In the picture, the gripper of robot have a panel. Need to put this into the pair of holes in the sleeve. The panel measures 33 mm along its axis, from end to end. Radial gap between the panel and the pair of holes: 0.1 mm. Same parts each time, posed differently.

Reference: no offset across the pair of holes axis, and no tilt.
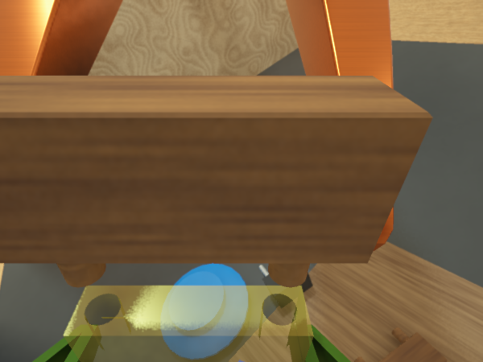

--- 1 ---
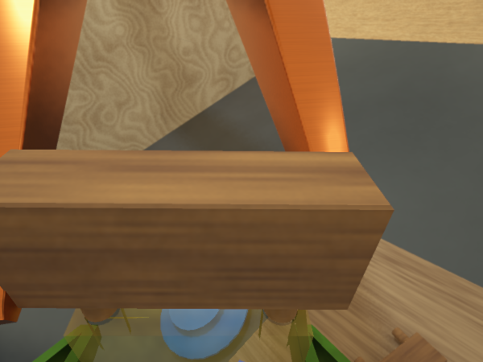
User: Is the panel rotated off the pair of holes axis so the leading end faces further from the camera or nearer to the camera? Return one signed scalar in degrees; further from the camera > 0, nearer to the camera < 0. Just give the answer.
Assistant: 0
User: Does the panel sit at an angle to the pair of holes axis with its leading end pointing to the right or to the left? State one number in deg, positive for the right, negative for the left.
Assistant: 0
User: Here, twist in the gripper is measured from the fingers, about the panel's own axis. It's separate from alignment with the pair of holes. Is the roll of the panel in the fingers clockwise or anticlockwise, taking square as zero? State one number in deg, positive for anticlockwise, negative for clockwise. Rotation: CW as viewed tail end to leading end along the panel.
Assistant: -11
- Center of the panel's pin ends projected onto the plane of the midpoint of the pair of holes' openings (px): (191, 308)

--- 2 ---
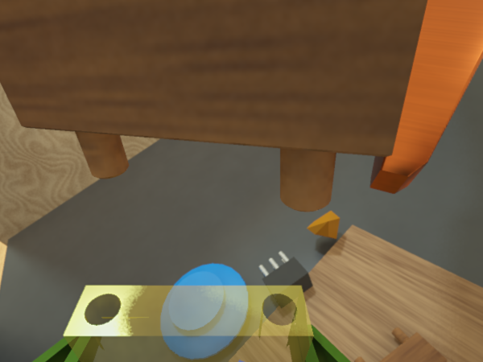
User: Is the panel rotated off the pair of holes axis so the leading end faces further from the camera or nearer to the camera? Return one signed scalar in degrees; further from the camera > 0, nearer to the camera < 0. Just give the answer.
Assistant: -5
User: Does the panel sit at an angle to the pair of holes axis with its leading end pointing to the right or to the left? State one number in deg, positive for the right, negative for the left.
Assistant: 5
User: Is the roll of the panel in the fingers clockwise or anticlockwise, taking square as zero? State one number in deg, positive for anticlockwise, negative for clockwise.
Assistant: 0
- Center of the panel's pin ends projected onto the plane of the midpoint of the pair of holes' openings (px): (201, 283)

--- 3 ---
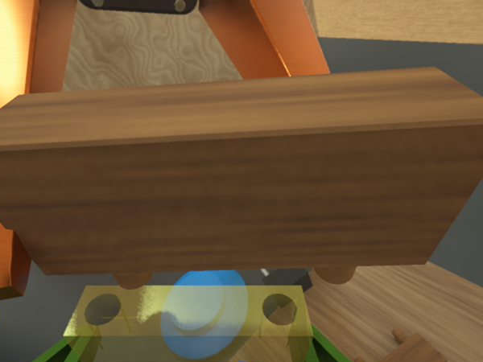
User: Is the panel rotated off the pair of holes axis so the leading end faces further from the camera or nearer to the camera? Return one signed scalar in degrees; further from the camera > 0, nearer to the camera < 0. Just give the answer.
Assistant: 4
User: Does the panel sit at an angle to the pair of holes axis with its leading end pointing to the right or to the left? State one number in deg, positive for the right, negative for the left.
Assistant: 5
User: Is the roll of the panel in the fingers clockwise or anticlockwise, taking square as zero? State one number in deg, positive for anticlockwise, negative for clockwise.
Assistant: -18
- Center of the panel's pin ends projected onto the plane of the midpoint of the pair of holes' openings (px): (231, 305)
